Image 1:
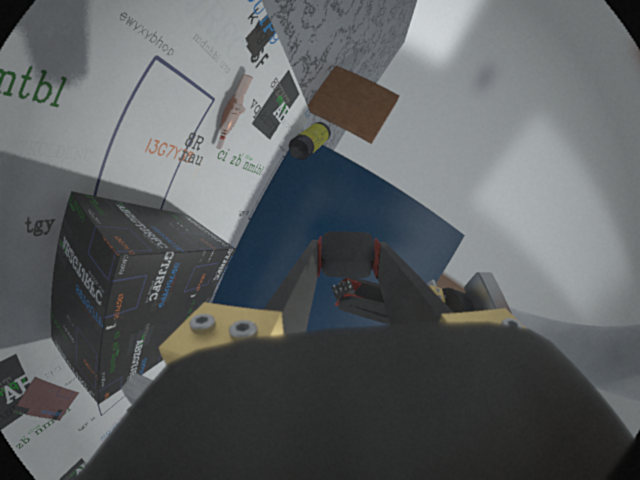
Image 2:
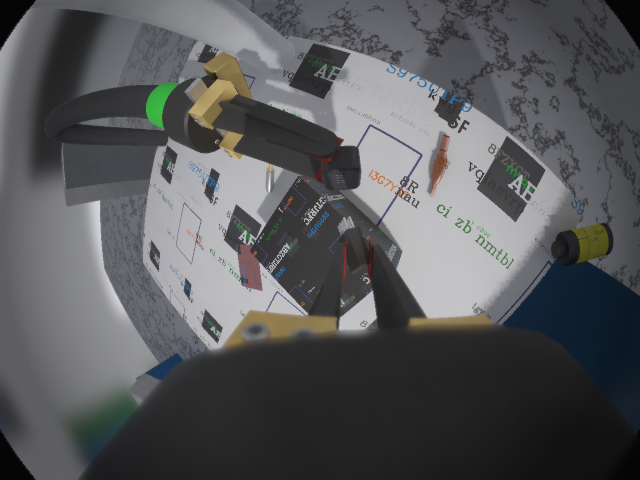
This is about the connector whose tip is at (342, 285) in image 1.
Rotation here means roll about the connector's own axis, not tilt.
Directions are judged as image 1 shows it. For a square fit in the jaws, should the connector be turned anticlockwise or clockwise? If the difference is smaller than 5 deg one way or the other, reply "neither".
clockwise
